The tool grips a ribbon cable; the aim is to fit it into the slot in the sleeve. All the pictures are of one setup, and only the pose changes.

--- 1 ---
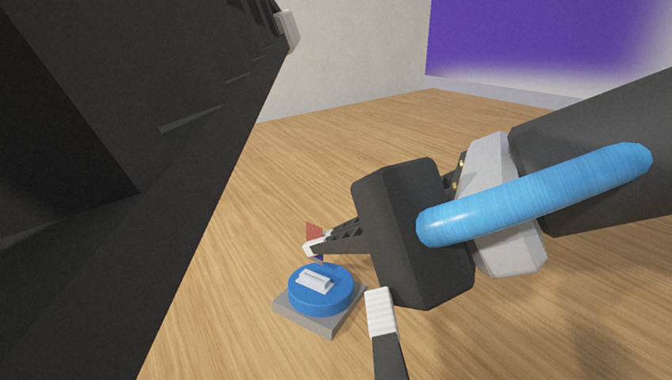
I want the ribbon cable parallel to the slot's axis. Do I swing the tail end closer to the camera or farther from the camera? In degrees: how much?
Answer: 0 degrees
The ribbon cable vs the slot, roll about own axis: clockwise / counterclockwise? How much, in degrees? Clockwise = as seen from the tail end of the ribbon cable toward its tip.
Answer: 8 degrees clockwise
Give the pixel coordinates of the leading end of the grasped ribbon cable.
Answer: (314, 261)
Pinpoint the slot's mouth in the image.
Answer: (314, 276)

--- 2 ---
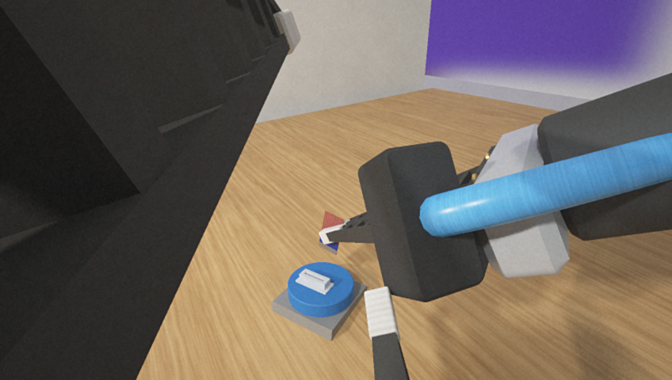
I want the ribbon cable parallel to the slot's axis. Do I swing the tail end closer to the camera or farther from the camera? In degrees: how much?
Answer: 6 degrees farther
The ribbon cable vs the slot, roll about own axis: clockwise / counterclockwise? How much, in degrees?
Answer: 0 degrees
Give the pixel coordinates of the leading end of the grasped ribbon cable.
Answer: (327, 250)
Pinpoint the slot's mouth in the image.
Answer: (314, 276)

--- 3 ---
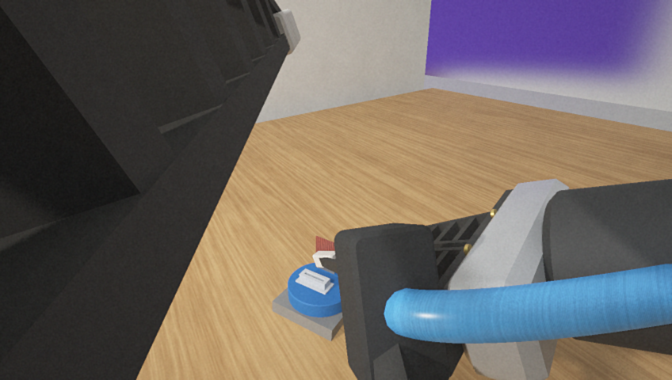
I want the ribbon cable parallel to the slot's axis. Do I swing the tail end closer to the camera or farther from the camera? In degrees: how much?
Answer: 13 degrees farther
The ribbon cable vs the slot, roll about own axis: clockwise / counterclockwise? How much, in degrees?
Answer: 6 degrees counterclockwise
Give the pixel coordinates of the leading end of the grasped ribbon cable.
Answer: (324, 269)
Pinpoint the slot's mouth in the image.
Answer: (314, 276)
